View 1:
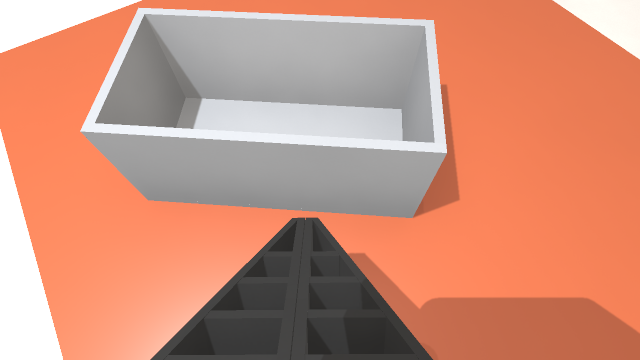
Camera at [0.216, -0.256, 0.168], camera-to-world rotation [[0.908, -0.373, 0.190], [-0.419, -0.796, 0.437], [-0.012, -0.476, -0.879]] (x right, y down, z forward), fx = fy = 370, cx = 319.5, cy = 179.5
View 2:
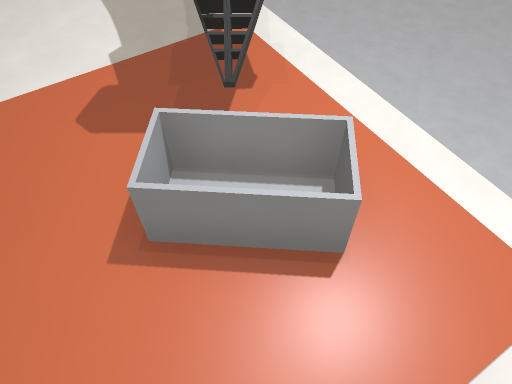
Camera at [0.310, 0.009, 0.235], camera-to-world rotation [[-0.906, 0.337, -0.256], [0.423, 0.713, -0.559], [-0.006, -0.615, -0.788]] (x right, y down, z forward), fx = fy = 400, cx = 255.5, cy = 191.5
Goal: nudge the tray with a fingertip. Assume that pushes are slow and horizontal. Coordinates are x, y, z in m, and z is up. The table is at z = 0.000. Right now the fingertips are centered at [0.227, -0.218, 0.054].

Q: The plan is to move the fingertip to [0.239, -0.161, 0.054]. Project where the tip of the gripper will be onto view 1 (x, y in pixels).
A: [275, 104]

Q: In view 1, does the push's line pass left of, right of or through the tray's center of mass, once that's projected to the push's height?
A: Through it

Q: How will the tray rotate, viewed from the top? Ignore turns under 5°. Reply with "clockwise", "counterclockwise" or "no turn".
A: no turn

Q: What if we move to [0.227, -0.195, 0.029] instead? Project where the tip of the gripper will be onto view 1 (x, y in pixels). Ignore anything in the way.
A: [286, 212]
